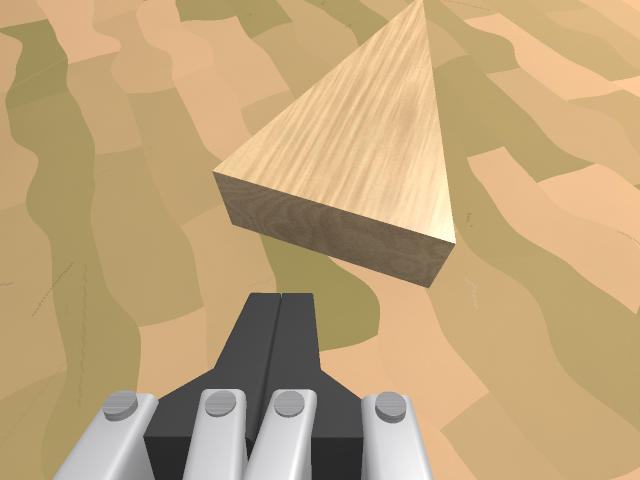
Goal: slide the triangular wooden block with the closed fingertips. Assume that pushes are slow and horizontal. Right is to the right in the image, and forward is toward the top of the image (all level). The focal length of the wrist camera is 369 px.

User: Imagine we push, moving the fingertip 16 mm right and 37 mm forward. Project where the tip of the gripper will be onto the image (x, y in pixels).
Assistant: (342, 206)

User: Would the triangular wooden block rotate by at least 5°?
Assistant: No

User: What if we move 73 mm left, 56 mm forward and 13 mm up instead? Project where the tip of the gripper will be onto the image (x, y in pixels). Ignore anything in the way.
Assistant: (47, 130)

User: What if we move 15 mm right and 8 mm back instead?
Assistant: (344, 359)

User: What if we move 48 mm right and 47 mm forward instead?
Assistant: (441, 180)
